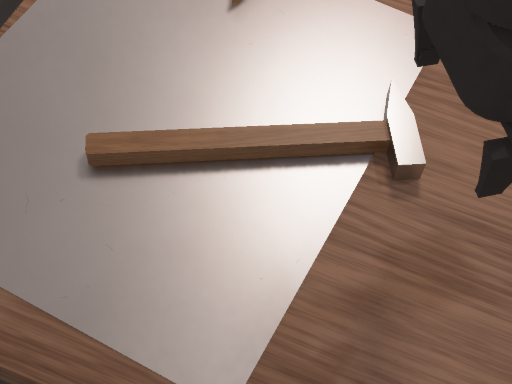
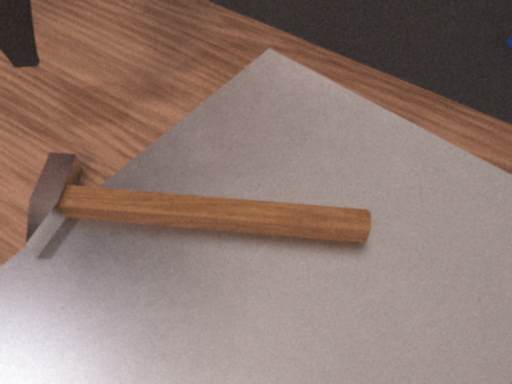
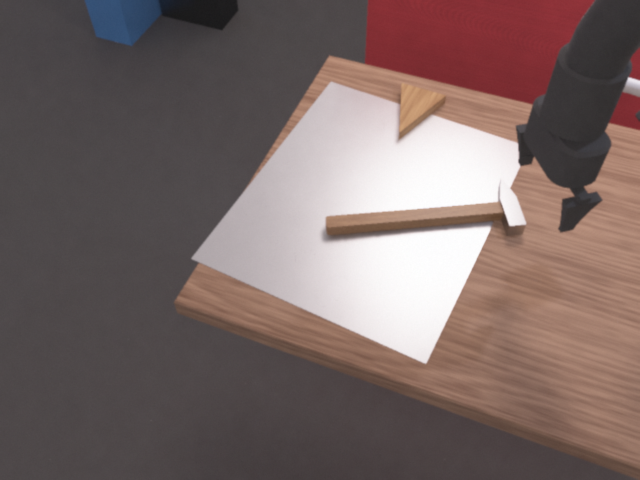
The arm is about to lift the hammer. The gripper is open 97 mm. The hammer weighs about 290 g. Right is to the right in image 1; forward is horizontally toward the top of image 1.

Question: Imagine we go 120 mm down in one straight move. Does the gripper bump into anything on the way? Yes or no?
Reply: Yes
